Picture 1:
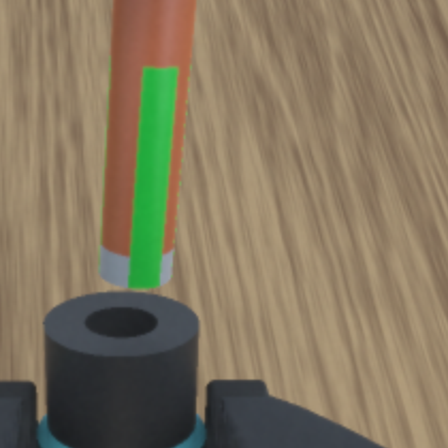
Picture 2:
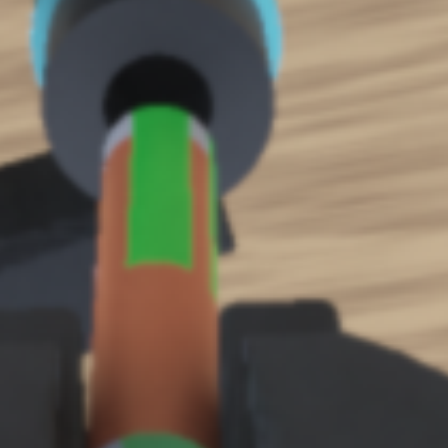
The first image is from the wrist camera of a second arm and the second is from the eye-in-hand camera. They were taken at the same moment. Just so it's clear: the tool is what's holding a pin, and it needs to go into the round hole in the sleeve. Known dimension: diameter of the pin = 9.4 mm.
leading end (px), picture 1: (134, 273)
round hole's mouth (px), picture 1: (121, 322)
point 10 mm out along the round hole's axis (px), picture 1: (121, 250)
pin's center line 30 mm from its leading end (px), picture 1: (152, 31)
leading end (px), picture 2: (159, 156)
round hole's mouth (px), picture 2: (158, 107)
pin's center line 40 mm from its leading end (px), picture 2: (154, 406)
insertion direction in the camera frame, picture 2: [-0.02, -0.49, 0.87]
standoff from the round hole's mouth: 7.1 mm
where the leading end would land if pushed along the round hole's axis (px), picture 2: (158, 126)
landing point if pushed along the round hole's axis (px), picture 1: (134, 323)
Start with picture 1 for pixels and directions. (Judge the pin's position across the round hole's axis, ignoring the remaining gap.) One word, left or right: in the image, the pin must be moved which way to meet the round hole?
left
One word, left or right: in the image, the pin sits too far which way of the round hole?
right
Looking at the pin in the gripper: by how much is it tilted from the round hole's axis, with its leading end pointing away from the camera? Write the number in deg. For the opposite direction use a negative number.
2
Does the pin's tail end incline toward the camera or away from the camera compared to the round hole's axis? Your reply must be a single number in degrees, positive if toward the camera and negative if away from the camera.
2
